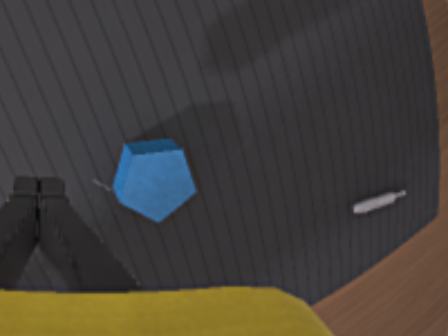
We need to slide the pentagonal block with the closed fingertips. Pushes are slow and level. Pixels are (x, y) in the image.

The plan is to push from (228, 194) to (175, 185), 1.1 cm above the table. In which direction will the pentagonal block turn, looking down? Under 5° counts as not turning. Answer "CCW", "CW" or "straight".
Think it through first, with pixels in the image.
In the image, it goes mostly left.
The center of mass is at (153, 177).
The push's line passes through the center of mass.
Pushing left, through the center of mass, slides it with almost no turn.
Answer: straight
